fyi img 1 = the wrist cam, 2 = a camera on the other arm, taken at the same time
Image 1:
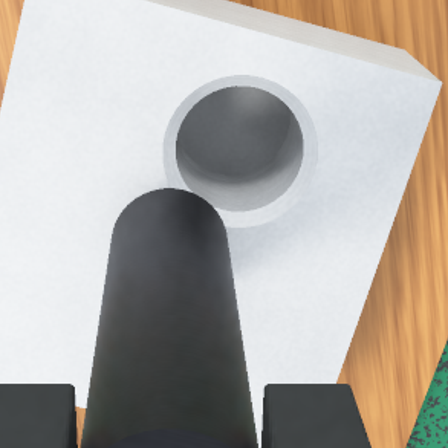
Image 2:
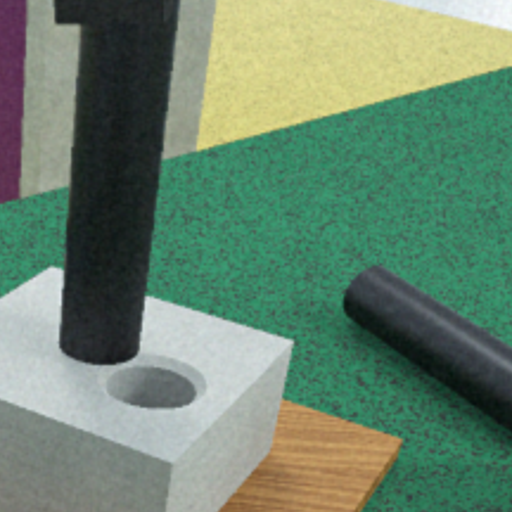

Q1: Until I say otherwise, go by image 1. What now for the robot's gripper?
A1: Move the held object 12.0 mm right and 13.1 mm towards the camera. Then slide it straight in.
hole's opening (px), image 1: [240, 153]
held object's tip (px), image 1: [169, 244]
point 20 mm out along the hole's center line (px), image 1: [248, 189]
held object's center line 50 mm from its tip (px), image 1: [169, 382]
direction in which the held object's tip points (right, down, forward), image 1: [0.00, -0.37, 0.93]
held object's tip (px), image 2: [99, 345]
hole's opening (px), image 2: [151, 380]
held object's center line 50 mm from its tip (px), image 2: [120, 114]
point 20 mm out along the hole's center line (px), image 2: [163, 293]
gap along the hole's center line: 0.2 mm
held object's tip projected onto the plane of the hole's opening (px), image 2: [99, 346]
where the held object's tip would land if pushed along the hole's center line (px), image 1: [169, 244]
